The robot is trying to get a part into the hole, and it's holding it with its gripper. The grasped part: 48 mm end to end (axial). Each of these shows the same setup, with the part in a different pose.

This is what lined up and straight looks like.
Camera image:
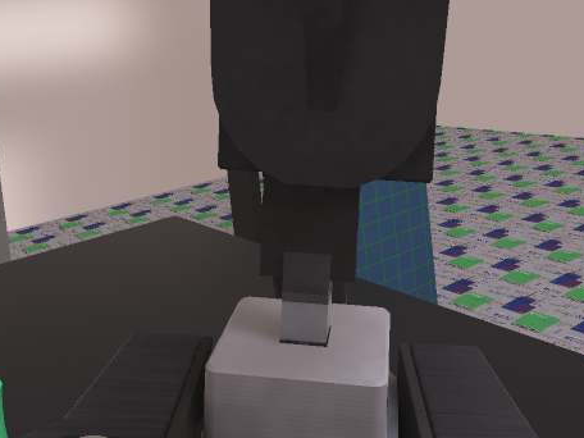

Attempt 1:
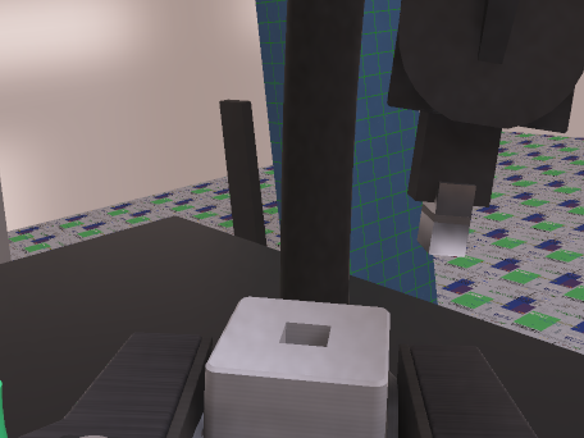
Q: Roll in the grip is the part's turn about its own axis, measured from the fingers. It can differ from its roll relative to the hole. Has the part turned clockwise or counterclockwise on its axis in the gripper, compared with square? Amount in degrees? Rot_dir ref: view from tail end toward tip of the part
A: Counterclockwise, 17 degrees
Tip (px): (440, 249)
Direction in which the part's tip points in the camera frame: [-0.14, 0.99, 0.07]

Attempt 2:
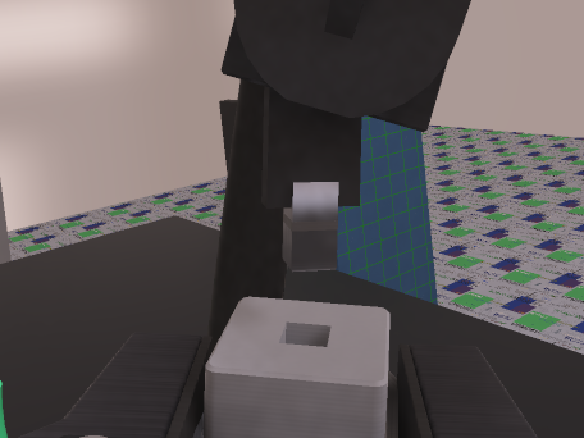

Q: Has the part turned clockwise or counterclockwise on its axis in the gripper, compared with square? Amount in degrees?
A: Counterclockwise, 20 degrees
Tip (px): (308, 264)
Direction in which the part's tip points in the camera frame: [-0.02, 1.00, 0.00]

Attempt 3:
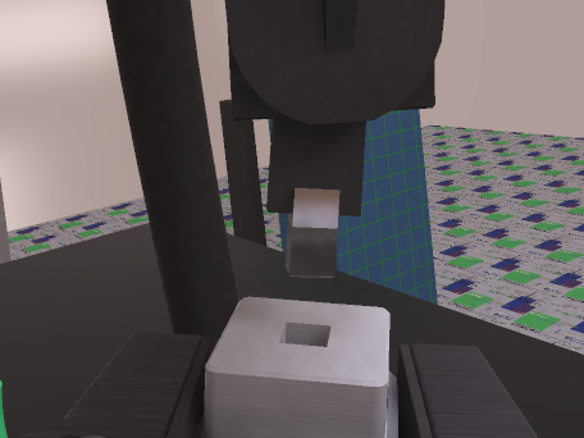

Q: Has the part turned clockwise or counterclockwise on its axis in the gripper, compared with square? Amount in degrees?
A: 0 degrees
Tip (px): (309, 272)
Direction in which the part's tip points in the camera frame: [-0.06, 0.99, -0.09]

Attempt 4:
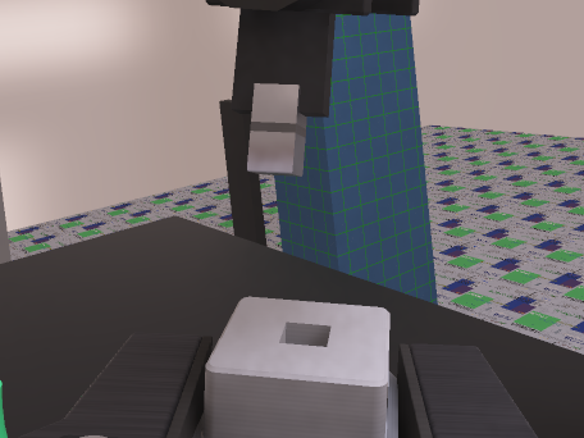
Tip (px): (275, 174)
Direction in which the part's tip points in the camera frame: [-0.06, 0.98, -0.21]
